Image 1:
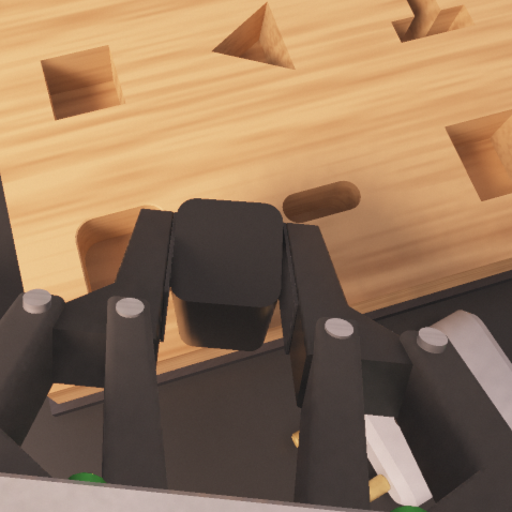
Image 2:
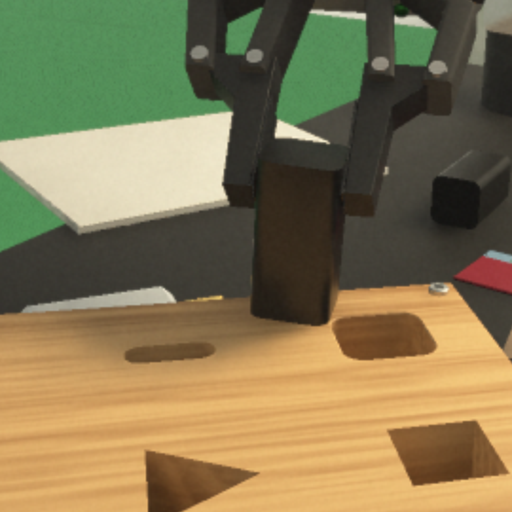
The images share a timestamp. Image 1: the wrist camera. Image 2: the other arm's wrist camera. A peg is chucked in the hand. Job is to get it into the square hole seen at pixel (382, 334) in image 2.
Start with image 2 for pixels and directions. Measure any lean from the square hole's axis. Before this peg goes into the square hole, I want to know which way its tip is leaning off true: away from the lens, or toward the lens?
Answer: Away from the lens
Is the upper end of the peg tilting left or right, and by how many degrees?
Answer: Right, 3 degrees
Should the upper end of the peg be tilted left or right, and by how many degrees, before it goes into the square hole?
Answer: Left, 3 degrees
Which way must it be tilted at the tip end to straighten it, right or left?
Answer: right
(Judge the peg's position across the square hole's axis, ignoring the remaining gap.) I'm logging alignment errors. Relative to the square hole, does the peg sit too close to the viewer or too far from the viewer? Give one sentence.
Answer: It sits too far from the viewer.
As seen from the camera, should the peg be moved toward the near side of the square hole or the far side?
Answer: near
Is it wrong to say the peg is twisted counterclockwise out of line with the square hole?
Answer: Yes
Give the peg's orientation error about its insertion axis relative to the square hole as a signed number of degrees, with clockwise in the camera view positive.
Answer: 22°
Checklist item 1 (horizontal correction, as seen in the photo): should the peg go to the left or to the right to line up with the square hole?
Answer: Right
